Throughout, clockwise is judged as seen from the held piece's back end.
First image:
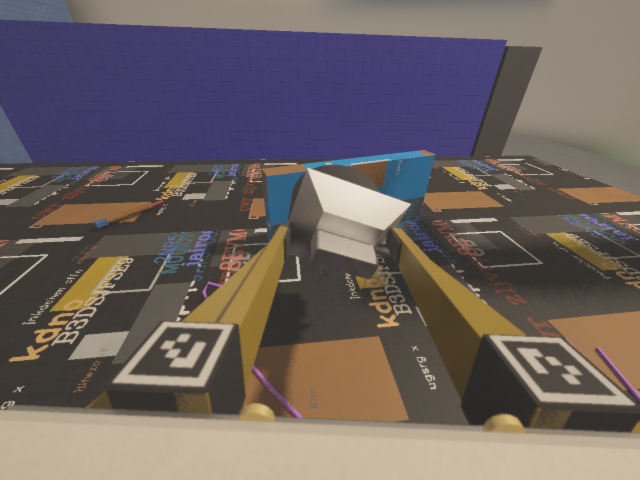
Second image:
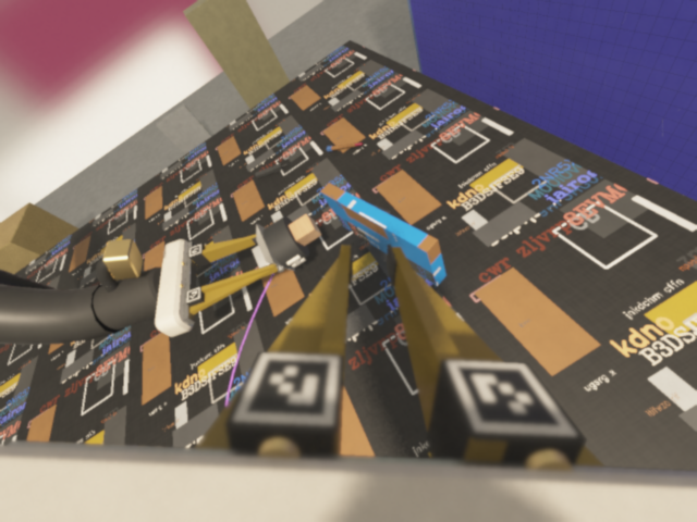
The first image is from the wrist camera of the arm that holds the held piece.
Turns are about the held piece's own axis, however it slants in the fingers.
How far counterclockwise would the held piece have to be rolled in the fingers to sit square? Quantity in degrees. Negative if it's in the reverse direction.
+19

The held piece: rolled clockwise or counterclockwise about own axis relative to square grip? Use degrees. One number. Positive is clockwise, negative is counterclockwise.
+19
